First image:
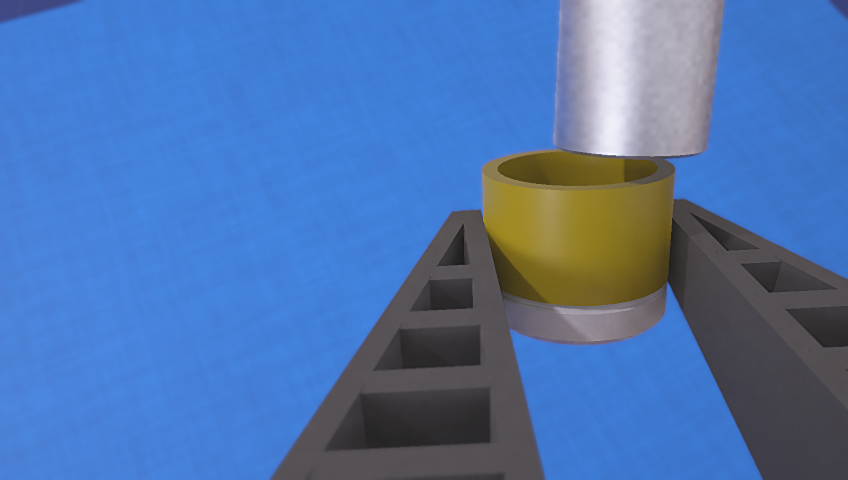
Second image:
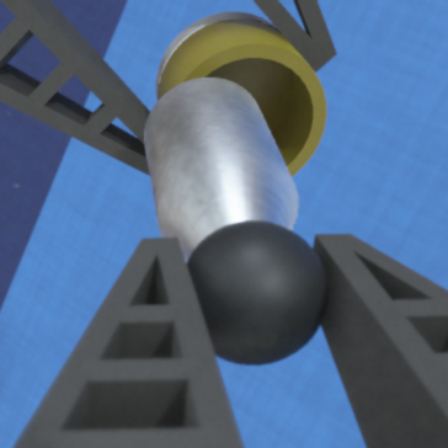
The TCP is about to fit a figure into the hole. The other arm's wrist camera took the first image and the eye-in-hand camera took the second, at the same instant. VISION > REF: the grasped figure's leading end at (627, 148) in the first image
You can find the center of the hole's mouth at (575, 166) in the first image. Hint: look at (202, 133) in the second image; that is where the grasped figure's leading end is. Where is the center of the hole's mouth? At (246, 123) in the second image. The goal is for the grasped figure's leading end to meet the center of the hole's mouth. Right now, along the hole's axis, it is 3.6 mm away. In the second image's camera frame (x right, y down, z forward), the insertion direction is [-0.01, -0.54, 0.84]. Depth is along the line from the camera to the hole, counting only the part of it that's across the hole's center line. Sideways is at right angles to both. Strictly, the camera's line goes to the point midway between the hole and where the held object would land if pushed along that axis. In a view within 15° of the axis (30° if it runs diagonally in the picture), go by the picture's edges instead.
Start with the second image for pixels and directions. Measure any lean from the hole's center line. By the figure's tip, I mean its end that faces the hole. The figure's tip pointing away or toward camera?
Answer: toward
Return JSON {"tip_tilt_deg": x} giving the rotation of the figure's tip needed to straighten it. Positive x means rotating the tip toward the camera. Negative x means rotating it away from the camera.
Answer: {"tip_tilt_deg": -3}
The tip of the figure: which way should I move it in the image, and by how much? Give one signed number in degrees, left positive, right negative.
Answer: 2°
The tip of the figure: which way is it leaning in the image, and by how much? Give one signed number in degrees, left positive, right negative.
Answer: -2°
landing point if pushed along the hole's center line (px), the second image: (200, 125)
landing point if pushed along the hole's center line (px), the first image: (626, 172)
